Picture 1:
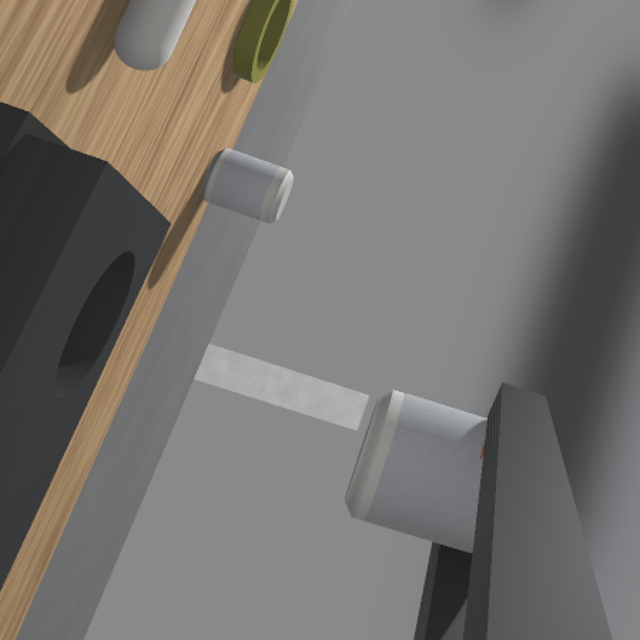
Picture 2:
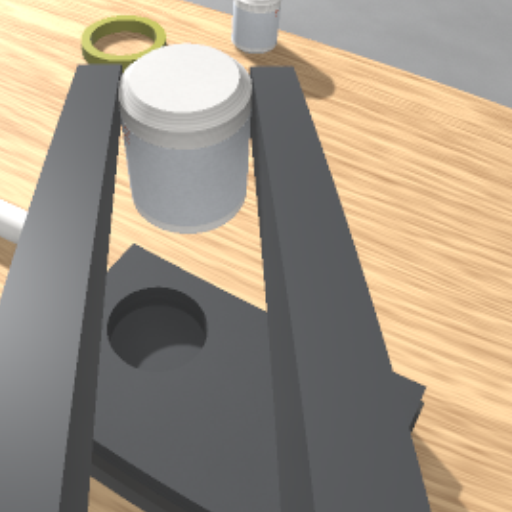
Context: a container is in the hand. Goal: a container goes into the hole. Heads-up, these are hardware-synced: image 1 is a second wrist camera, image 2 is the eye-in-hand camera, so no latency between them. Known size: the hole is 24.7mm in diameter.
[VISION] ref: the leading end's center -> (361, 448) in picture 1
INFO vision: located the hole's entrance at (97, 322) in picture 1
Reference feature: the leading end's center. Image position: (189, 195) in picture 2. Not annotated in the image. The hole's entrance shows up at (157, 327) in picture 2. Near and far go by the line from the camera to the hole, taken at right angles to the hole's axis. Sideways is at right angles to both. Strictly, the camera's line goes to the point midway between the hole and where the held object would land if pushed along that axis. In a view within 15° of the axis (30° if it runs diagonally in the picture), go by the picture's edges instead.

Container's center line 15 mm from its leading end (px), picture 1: (444, 473)
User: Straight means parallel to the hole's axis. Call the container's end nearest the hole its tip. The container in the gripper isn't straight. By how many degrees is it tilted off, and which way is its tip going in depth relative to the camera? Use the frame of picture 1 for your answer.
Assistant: 3.6°, tip away from the camera
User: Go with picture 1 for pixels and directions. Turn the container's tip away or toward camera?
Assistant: toward
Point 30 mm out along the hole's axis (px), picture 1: (273, 378)
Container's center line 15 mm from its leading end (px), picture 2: (186, 137)
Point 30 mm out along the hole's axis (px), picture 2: (154, 252)
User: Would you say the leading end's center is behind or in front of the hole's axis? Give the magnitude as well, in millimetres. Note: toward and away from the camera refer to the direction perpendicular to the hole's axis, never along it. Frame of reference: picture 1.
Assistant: 3 mm behind
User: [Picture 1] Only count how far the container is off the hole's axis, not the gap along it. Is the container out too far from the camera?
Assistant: Yes
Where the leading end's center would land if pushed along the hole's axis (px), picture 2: (185, 331)
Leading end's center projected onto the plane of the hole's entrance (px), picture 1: (84, 360)
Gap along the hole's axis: 48 mm
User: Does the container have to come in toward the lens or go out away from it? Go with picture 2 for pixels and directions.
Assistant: out
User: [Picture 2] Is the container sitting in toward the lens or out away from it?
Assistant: in
